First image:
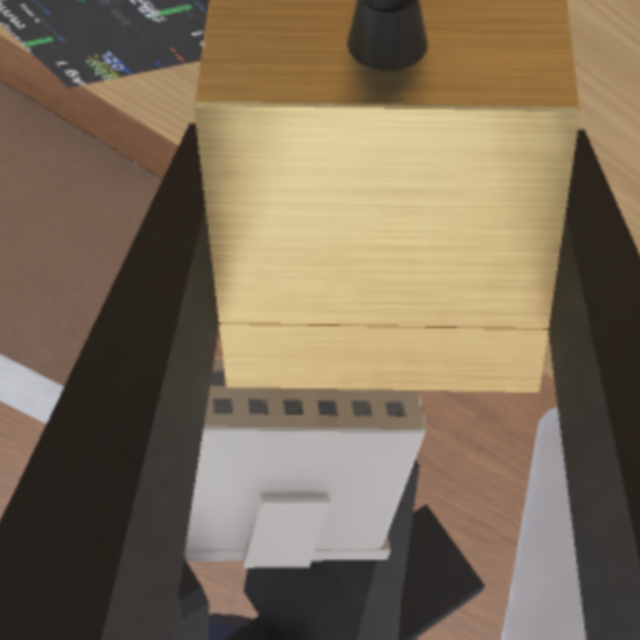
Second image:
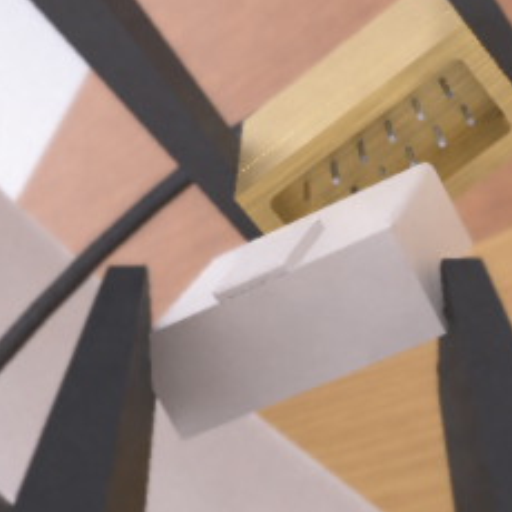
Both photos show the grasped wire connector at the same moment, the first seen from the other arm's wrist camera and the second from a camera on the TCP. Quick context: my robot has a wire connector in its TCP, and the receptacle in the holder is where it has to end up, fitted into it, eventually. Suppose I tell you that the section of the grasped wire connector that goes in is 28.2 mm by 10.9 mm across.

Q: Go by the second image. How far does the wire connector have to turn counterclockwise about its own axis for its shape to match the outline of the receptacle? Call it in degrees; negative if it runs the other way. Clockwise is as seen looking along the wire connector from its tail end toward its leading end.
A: 10

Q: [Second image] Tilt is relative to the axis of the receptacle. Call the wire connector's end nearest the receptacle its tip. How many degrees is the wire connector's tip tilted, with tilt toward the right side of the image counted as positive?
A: 14°

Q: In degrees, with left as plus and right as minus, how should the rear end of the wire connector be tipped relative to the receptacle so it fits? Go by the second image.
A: -14°

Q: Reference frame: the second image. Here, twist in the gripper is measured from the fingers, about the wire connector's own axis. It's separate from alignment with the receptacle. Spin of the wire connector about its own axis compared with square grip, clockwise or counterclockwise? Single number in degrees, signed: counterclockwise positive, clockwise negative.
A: 28

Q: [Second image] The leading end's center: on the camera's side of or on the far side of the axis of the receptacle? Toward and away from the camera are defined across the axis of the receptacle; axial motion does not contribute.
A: Far side
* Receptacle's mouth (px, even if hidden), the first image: (383, 327)
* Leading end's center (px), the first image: (308, 393)
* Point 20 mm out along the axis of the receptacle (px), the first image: (382, 426)
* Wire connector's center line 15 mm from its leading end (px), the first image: (285, 471)
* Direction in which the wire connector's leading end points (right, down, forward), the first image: [0.22, -0.77, -0.60]
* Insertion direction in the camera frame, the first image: [0.00, -0.71, -0.71]
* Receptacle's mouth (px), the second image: (389, 165)
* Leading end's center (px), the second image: (339, 254)
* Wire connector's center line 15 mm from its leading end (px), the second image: (307, 300)
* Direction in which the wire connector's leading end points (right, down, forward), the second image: [0.28, -0.32, 0.91]
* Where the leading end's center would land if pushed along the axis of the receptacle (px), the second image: (335, 217)
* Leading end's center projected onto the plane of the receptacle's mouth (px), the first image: (304, 318)

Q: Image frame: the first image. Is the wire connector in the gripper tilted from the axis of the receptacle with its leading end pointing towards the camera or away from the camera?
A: Away

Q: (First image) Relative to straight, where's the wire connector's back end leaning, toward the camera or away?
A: It's leaning toward the camera.
